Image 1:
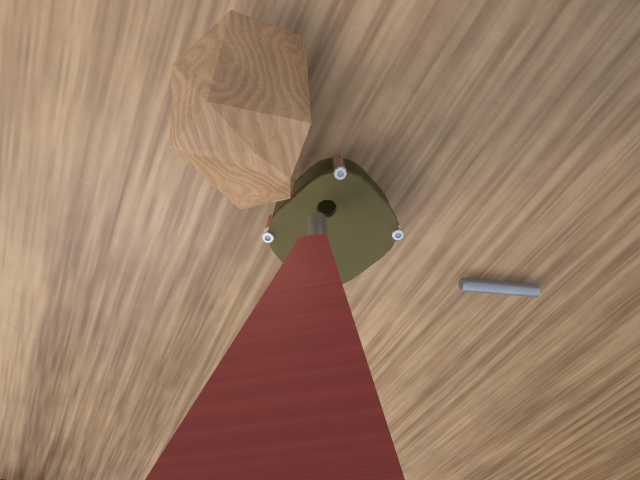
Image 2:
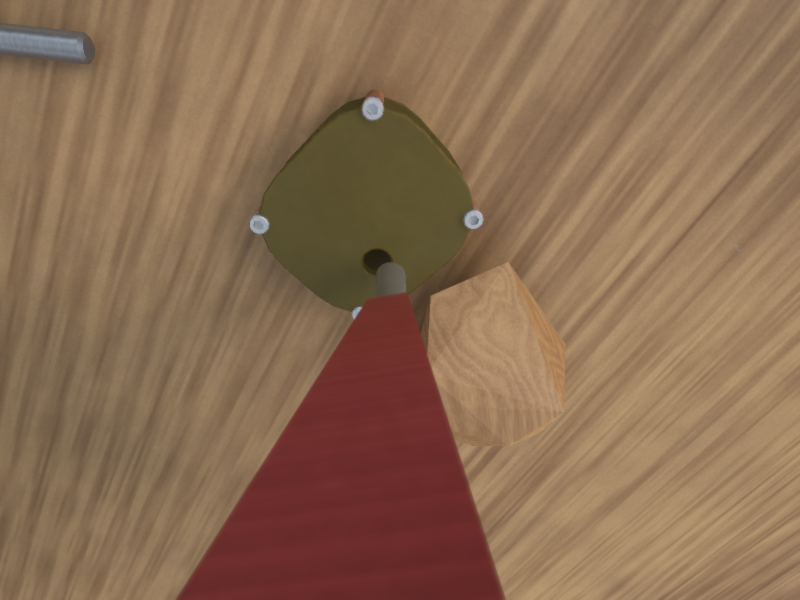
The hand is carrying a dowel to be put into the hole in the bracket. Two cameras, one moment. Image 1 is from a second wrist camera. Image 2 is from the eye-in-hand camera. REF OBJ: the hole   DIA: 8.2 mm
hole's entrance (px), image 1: (327, 209)
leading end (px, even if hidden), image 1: (317, 219)
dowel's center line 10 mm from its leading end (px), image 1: (318, 231)
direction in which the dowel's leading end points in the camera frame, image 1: [0.00, -0.48, 0.88]
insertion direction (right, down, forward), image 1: [0.00, -0.48, 0.88]
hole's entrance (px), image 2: (376, 263)
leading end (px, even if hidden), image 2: (390, 274)
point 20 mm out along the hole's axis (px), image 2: (374, 296)
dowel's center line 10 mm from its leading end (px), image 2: (390, 291)
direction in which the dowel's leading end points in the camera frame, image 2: [0.00, -0.48, 0.88]
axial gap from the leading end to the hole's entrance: 8.9 mm
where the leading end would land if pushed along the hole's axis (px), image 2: (390, 260)
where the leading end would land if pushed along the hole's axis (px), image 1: (317, 211)
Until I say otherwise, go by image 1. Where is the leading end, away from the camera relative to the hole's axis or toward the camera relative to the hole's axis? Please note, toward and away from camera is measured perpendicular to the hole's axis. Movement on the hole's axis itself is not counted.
away
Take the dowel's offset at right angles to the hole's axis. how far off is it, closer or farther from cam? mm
farther, 0.8 mm
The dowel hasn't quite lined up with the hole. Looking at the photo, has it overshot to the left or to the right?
It has overshot to the left.
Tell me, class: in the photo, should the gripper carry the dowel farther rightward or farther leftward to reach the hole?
It should carry it farther rightward.
